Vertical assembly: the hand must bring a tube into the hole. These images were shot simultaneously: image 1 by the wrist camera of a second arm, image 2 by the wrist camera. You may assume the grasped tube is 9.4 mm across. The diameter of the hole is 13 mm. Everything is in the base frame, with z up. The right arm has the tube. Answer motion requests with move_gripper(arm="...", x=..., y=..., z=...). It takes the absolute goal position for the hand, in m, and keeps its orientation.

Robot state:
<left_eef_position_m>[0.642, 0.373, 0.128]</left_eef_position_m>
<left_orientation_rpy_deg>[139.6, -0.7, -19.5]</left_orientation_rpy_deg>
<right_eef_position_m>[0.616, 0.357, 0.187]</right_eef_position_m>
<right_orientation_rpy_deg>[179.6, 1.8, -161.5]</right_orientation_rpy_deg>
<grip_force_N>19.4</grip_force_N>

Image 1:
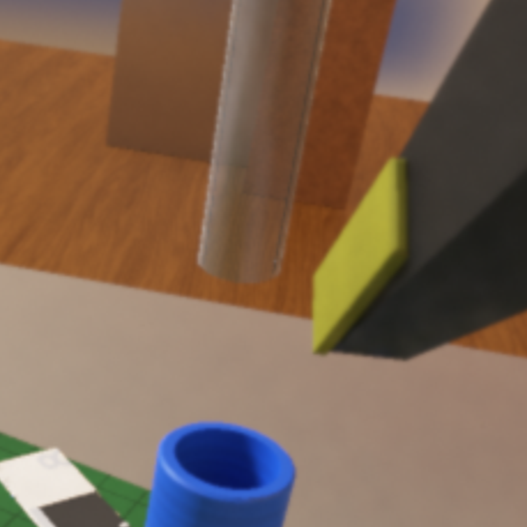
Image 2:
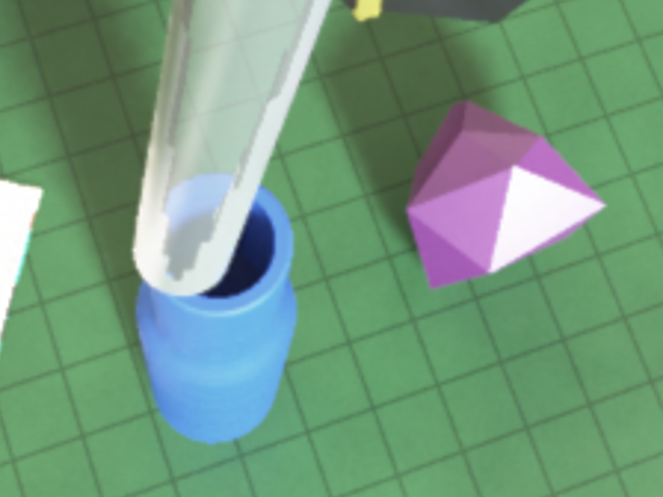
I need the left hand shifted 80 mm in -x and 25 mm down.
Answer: move_gripper(arm="left", x=0.562, y=0.373, z=0.103)

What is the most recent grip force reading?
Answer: 19.4 N
